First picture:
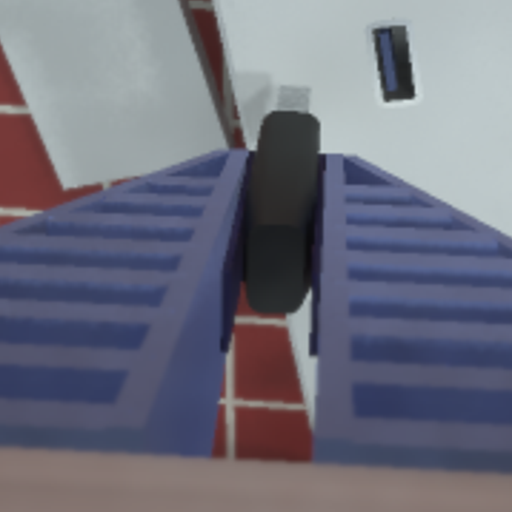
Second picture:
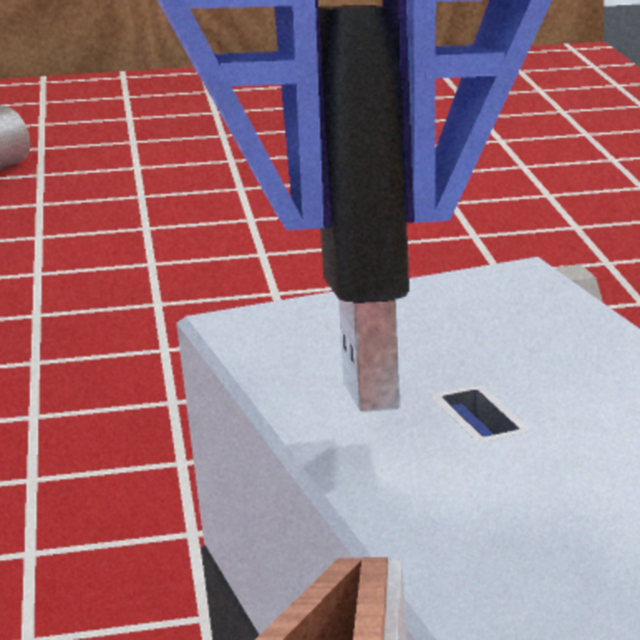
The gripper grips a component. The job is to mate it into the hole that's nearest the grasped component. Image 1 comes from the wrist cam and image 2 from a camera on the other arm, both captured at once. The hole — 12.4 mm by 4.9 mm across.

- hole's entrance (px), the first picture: [394, 64]
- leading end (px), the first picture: [294, 124]
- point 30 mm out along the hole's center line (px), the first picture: [397, 181]
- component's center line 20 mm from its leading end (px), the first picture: [286, 185]
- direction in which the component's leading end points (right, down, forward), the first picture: [0.03, -0.29, 0.96]
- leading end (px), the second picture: [371, 396]
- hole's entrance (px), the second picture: [479, 412]
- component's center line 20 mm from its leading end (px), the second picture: [361, 212]
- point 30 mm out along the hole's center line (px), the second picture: [477, 160]
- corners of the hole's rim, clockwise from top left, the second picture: [440, 396], [476, 388], [521, 429], [482, 437]
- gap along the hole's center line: 7 mm
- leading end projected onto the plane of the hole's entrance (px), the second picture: [374, 452]
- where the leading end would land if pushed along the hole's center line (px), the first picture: [297, 100]
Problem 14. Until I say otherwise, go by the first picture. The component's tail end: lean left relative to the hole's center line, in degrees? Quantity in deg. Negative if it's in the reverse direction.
-1
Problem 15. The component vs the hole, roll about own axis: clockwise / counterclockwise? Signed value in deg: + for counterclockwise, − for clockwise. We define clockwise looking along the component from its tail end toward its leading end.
-11
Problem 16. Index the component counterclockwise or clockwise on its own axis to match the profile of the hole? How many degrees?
11° counterclockwise
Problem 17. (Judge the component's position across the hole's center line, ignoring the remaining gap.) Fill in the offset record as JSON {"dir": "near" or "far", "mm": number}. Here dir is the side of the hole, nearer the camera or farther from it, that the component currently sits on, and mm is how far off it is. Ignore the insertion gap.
{"dir": "far", "mm": 7}
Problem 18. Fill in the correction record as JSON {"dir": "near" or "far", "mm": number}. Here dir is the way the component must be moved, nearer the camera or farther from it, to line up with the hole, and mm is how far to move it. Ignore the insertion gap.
{"dir": "near", "mm": 7}
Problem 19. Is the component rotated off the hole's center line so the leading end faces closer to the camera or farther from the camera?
farther
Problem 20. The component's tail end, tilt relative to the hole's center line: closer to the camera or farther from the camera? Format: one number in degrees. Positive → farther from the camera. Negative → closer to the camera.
-9
